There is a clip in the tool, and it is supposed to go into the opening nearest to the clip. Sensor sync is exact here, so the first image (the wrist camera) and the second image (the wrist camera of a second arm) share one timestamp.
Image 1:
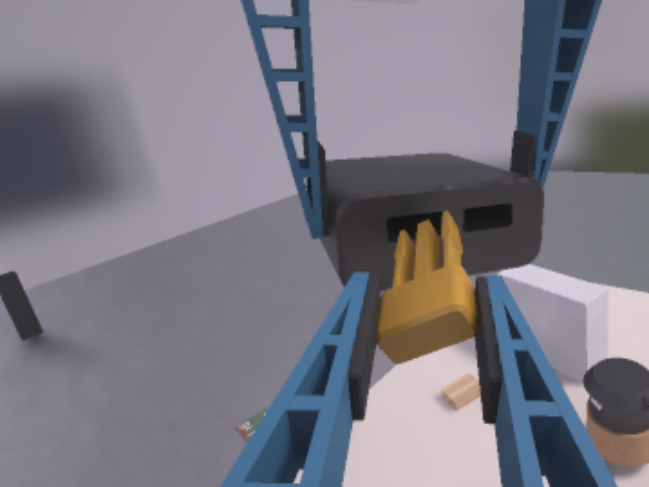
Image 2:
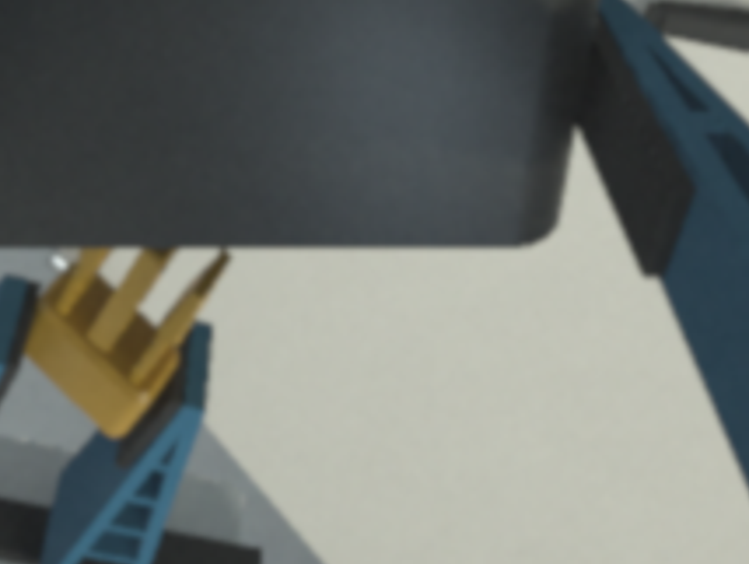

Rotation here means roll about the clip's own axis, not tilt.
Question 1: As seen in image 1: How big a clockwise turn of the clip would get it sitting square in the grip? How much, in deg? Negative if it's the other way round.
29
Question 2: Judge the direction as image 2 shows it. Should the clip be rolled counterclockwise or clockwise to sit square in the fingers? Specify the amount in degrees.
counterclockwise, 29°
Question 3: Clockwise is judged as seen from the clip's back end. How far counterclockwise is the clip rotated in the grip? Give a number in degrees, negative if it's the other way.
29
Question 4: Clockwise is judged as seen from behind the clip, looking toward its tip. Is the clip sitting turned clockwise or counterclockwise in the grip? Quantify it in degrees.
counterclockwise, 29°
